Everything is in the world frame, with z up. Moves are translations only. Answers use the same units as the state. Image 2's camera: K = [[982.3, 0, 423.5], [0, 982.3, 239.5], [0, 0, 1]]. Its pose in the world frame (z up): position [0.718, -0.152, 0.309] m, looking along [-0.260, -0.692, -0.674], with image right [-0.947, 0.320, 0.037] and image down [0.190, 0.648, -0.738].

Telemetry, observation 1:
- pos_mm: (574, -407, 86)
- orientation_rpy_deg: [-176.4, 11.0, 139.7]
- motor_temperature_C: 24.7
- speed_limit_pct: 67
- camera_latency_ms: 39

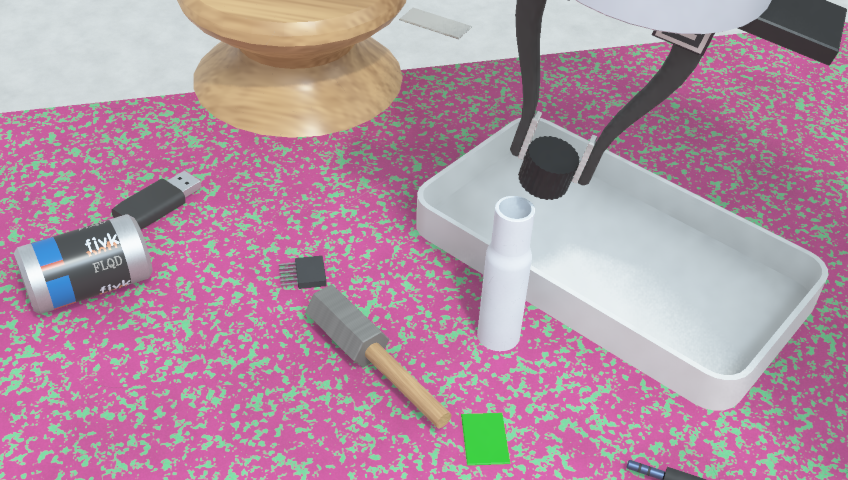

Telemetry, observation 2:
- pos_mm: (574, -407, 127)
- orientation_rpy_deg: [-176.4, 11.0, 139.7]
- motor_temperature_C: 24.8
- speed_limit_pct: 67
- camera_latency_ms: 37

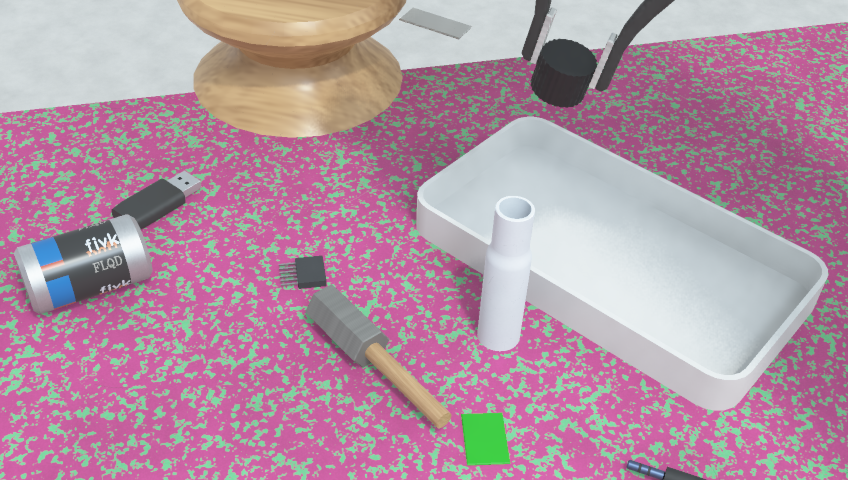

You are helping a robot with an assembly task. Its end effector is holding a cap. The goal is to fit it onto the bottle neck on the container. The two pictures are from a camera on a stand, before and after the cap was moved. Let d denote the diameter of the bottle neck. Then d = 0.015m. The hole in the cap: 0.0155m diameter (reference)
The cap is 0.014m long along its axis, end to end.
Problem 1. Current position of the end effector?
(574, -407, 127)

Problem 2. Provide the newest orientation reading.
[-176.4, 11.0, 139.7]

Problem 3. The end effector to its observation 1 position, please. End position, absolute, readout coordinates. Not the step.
(574, -407, 86)
